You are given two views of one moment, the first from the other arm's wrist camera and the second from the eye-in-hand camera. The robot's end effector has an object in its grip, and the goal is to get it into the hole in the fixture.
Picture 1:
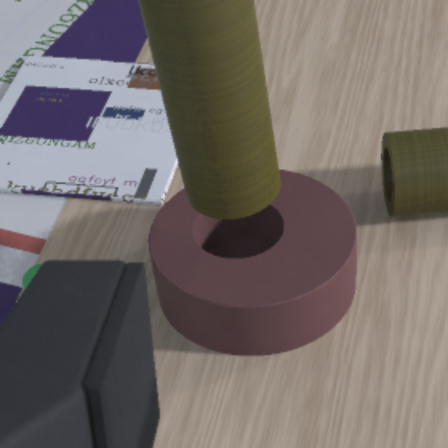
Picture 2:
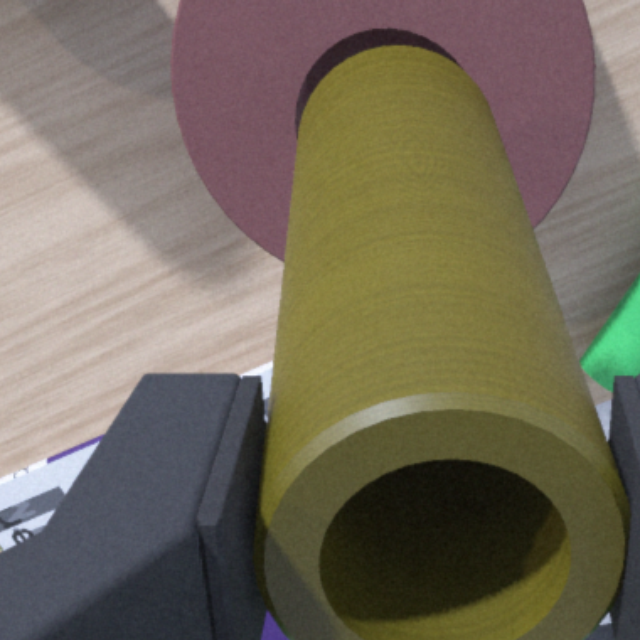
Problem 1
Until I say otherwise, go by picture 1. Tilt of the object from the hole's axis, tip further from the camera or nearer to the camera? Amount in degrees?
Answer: 1 degree further
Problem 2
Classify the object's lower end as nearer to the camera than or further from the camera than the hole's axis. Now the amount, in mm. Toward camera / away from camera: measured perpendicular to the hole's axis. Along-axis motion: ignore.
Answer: 2.9 mm nearer
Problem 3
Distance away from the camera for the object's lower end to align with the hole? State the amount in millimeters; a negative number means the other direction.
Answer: 2.9
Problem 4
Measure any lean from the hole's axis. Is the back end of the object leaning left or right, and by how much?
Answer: Left, 4°
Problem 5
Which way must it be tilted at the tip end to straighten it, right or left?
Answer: left
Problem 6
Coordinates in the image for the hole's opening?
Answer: [238, 227]
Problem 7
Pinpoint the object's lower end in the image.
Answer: [233, 186]
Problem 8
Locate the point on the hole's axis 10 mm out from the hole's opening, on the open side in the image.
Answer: [236, 204]
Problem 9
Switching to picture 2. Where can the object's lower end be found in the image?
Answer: [398, 150]
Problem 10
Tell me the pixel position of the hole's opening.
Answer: [388, 126]
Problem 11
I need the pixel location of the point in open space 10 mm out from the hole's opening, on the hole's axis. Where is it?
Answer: [385, 142]
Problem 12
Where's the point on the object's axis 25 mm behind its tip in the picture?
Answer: [404, 207]
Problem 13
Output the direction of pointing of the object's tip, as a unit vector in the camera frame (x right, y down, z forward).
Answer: [-0.06, -0.57, 0.82]
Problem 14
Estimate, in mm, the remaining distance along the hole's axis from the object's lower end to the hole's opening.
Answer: 20.0 mm
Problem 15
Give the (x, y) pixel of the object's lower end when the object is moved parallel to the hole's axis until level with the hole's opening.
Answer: [401, 117]
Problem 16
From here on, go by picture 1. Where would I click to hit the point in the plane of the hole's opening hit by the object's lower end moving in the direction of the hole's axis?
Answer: [238, 232]
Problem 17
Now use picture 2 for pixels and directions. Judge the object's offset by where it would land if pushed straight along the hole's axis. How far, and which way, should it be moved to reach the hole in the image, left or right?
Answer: 2.4 mm left
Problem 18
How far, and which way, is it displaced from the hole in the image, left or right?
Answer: 2.4 mm right
